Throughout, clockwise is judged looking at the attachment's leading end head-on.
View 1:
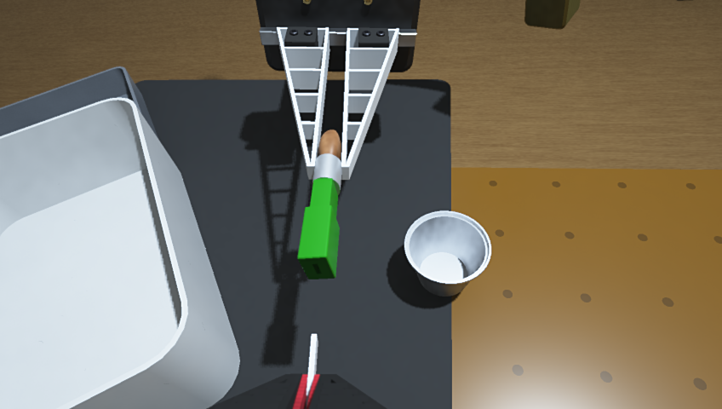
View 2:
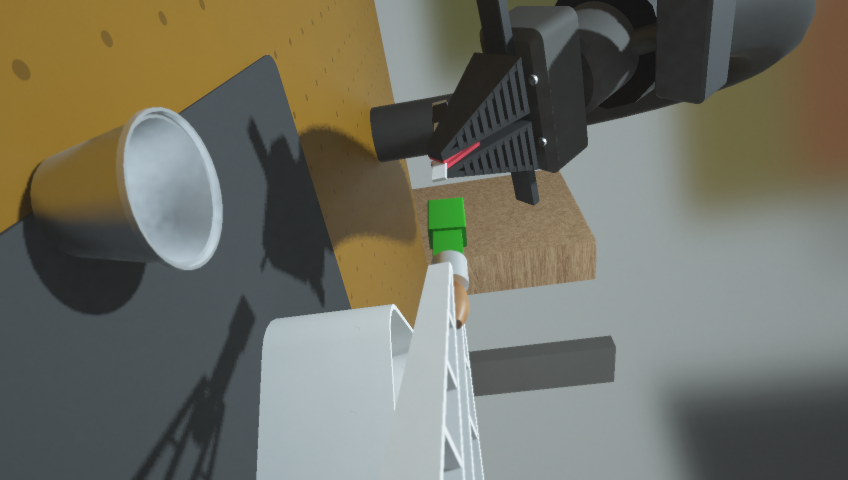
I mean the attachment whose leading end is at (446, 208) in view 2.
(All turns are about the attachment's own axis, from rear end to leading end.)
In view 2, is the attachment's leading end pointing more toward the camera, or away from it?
away
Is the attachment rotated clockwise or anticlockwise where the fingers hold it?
anticlockwise
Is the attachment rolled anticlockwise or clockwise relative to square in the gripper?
anticlockwise
